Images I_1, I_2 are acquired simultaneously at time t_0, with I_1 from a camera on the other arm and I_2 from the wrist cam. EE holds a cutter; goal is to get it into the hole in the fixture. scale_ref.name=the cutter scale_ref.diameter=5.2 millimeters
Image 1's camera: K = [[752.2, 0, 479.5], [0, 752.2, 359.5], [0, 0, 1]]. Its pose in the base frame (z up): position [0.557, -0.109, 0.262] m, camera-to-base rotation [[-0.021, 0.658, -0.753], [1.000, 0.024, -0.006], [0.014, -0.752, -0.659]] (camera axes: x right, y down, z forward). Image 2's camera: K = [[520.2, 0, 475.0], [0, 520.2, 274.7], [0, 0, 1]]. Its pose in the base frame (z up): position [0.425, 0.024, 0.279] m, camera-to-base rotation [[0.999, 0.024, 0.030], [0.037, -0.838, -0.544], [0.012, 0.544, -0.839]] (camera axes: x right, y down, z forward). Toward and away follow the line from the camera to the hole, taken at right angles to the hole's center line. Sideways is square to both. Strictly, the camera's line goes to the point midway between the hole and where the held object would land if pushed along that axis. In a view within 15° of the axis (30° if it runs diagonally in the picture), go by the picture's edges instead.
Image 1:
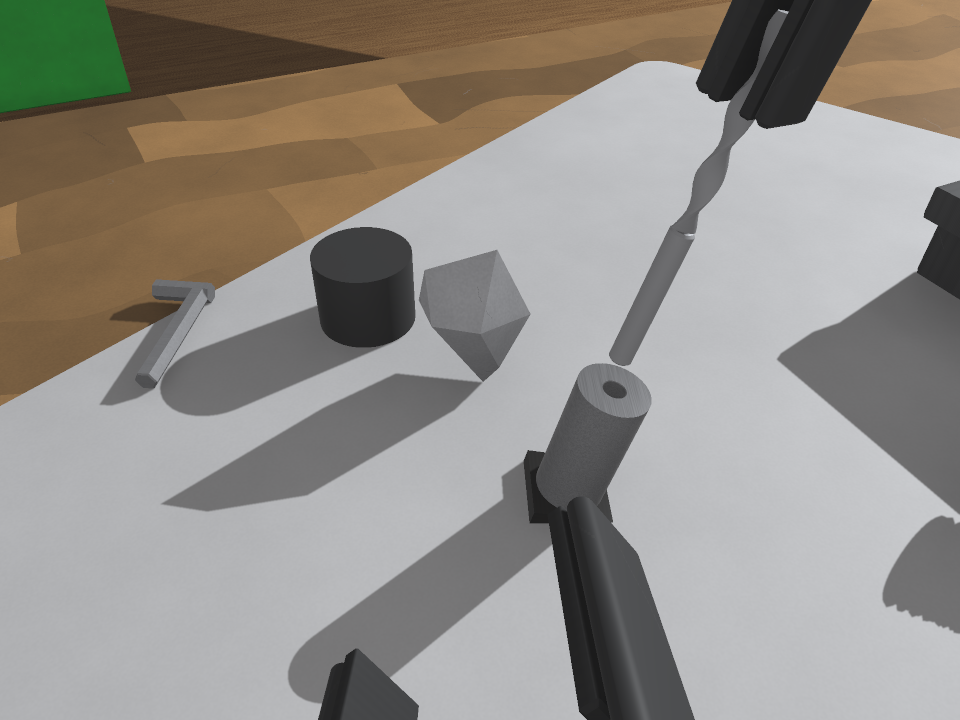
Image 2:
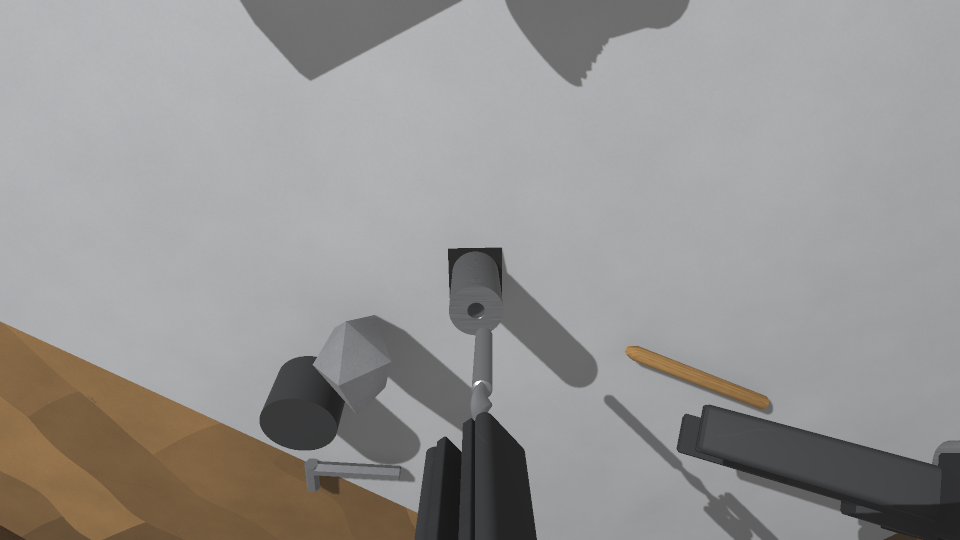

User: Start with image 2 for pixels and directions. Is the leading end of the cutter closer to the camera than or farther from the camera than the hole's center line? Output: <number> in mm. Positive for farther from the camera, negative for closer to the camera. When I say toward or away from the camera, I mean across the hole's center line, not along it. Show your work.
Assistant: Image 2: leading end at (483, 334), hole at (476, 310)
Image 1: leading end at (619, 359), hole at (614, 389)
Let g be the gap along the axis, d the offset away from image 2's camera, and s the offset to the right in image 2
s ≈ 2.2 mm
In image 2 it looks 7.4 mm out along the axis: 0.42 g + 0.91 d - 0.01 s = 7.4
In image 1 it looks 6.4 mm out along the axis: 0.79 g - 0.28 d - 0.55 s = 6.4
Solving: g = 10.8 mm, d = 3.2 mm
Answer: 3.2

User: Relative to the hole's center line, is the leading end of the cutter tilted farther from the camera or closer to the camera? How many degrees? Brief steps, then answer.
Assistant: Leading end at (483, 334)
30 mm back along its center line: (482, 384)
If it were straight, that would be at (486, 388)
The difference has a component of 4.2 px closer to the camera
At about 3.36 px/mm, that's 4.2 / 3.36 = 1.2 mm
Its rear end leans asin(1.2 / 30) = 2° that way, so its leading end points farther from the camera
Answer: farther, 2°

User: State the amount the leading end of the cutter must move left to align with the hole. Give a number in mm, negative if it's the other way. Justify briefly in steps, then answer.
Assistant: Leading end at (483, 334), hole at (476, 310)
Gap along the axis ≈ 10.7 mm
Pushed straight in, it lands at (483, 319)
Its miss has a component of 6.6 px right
Scale that way ≈ 3.05 px/mm
Offset = 6.6 / 3.05 = 2.2 mm
Answer: 2.2

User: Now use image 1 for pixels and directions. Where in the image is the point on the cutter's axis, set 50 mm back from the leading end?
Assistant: (723, 148)

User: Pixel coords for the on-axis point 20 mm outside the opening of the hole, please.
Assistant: (646, 322)

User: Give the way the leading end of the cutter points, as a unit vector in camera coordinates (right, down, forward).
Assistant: [-0.26, 0.76, 0.60]

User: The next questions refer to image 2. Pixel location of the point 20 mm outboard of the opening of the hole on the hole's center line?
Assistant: (476, 339)

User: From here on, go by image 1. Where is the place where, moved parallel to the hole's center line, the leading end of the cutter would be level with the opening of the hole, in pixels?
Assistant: (603, 394)

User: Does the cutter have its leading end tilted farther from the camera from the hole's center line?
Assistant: no

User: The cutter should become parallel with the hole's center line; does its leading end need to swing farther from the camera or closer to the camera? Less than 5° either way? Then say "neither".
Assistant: neither
